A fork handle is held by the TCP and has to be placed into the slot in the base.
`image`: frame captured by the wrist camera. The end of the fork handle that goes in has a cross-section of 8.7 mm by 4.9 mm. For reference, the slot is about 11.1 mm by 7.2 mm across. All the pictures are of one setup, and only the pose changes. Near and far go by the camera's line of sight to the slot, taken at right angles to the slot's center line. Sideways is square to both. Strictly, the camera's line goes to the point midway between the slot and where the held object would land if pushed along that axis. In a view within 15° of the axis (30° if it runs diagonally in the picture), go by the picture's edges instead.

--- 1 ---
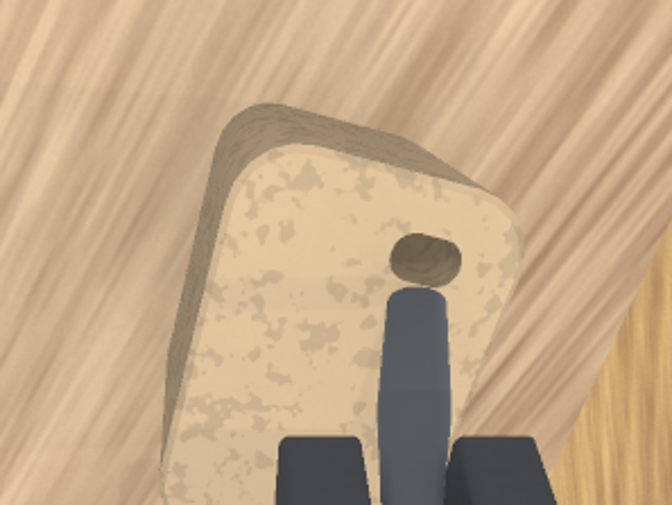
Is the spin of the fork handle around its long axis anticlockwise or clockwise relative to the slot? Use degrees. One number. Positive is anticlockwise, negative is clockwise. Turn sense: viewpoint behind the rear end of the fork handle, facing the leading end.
14
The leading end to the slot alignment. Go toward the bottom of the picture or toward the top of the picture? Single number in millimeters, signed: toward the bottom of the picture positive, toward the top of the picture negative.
-4.8
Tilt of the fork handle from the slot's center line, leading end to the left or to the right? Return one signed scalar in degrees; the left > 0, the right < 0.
-12
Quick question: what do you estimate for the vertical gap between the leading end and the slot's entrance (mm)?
2.0 mm

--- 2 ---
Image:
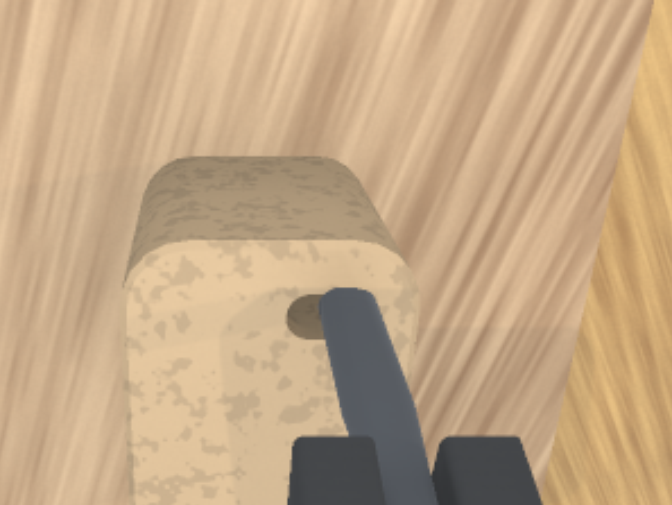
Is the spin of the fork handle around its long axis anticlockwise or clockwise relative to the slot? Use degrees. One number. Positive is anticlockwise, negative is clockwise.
0
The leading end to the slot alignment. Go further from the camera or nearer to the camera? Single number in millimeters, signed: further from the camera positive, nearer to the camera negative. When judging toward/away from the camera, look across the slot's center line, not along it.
2.0
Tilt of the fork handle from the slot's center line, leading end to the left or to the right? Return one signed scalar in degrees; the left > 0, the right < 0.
-1
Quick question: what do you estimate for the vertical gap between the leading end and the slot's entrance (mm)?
0.2 mm

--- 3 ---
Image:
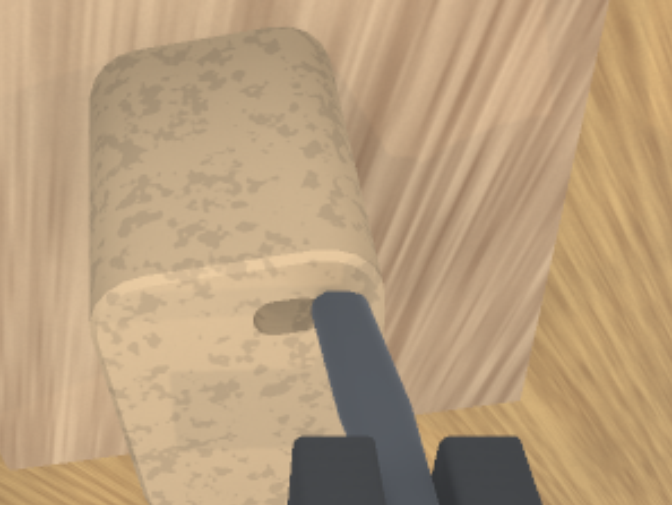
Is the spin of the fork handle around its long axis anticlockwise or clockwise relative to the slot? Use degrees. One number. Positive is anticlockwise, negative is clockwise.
-9
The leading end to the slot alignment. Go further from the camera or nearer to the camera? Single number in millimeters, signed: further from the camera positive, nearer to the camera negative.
2.2
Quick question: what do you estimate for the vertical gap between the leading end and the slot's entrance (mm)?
0.8 mm

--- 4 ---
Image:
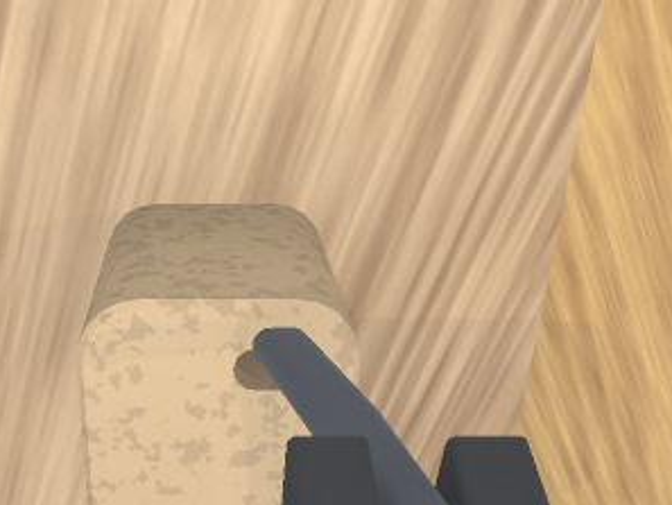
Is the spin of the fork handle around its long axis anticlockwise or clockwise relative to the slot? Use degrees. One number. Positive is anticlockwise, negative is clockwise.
0
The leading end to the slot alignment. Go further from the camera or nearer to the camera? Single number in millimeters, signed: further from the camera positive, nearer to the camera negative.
7.3
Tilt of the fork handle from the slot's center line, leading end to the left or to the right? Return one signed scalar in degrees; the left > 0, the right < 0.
10
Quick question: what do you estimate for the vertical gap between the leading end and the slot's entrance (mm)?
4.7 mm

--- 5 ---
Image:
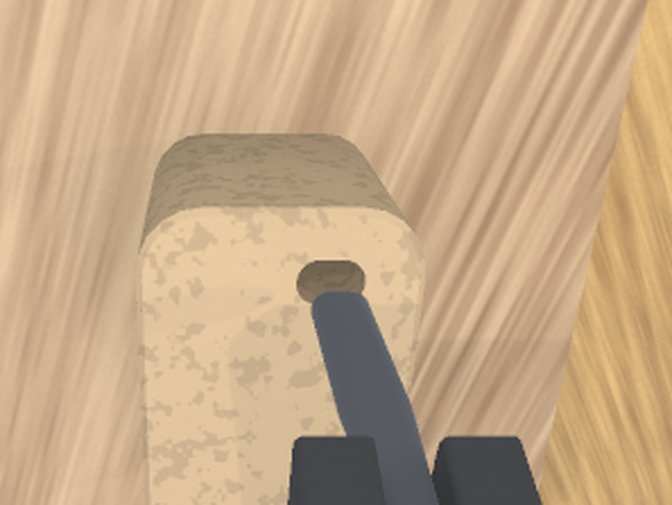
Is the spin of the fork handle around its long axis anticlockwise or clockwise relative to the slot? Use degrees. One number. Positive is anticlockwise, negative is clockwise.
0
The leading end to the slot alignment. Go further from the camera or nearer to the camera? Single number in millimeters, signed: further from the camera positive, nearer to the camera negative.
0.0
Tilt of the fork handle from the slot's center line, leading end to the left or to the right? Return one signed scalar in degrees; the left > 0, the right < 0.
0
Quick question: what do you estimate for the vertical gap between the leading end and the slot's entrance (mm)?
8.1 mm

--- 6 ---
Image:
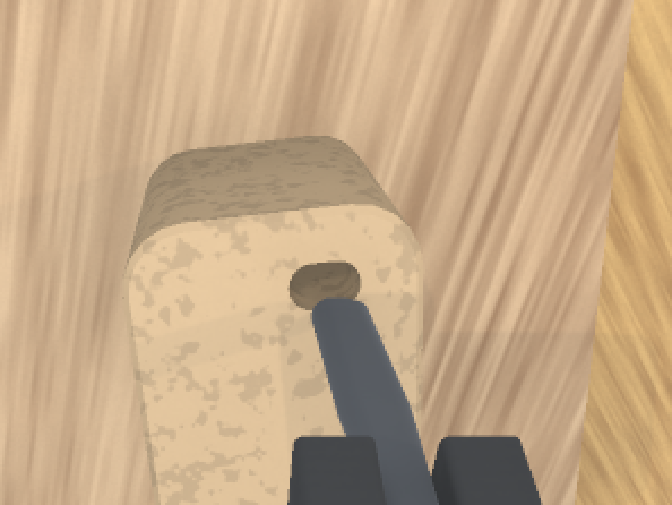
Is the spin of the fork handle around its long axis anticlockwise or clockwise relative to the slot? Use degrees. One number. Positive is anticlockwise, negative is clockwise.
-9
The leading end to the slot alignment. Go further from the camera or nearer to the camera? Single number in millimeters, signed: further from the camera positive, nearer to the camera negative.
-3.2
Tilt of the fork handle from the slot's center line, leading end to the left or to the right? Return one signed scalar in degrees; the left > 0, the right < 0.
0
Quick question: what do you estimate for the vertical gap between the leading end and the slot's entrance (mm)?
1.8 mm

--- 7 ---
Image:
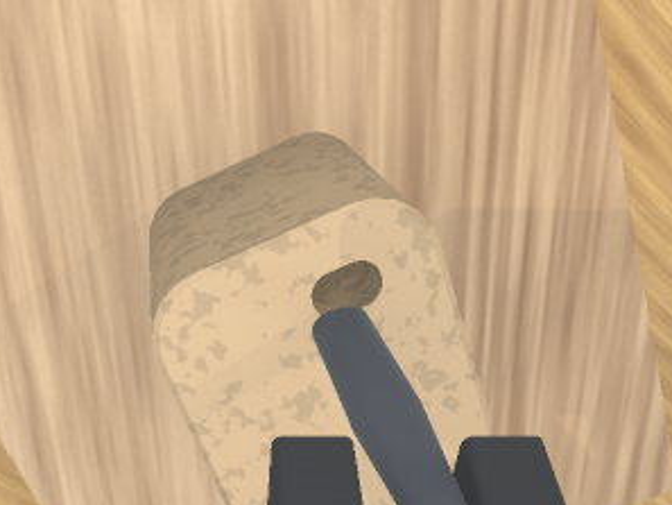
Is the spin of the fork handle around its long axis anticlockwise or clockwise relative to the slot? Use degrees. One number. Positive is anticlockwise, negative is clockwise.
-5
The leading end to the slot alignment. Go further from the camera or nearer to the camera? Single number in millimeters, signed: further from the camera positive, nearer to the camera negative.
-3.0
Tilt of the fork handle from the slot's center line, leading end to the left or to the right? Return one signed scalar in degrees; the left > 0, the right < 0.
0
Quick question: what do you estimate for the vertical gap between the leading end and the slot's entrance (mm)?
0.2 mm

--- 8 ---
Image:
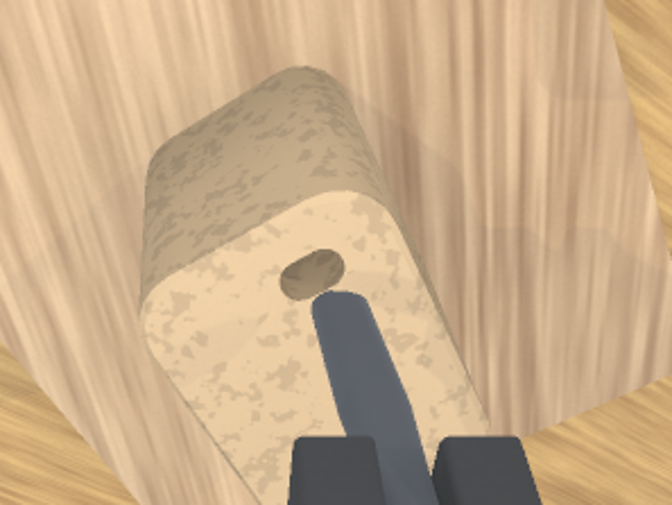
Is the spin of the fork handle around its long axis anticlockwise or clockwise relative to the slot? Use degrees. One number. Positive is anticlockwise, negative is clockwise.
-33
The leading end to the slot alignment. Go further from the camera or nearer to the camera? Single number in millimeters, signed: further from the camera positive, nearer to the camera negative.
1.4
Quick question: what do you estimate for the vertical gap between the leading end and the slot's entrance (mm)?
12.0 mm
